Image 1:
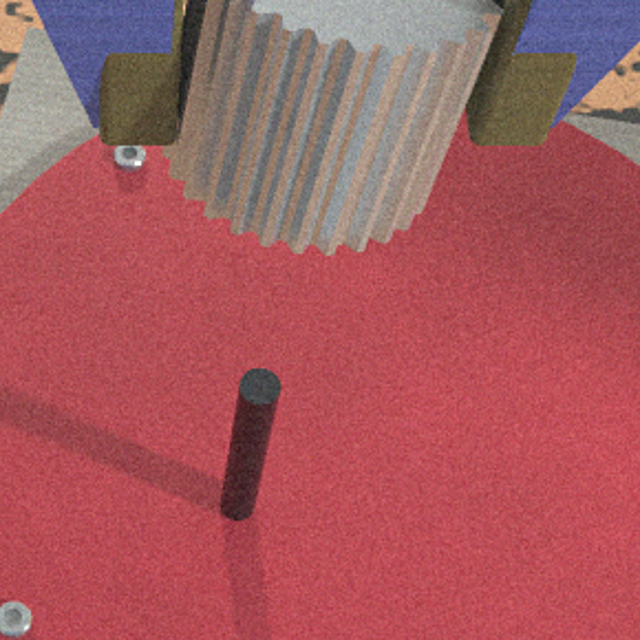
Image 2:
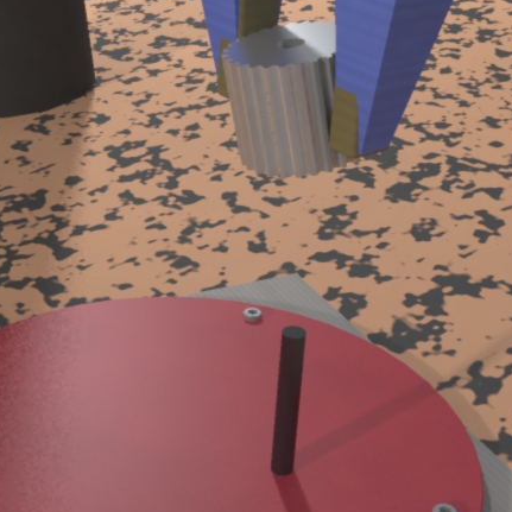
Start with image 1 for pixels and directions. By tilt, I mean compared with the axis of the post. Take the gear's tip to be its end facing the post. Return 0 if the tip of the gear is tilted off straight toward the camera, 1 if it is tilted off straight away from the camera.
0
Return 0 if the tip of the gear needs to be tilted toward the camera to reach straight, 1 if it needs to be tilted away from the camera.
1
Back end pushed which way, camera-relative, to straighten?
Toward the camera.
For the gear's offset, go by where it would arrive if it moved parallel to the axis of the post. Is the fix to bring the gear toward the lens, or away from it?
Toward the lens, 1 mm.
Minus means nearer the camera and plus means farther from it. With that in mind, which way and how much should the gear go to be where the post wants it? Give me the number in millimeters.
-1 mm
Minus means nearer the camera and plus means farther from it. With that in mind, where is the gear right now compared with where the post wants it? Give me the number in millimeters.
+1 mm
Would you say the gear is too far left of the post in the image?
Yes
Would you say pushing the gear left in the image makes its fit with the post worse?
Yes
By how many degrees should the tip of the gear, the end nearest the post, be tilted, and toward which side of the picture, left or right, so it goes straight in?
5° to the right
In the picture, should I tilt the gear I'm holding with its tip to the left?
No
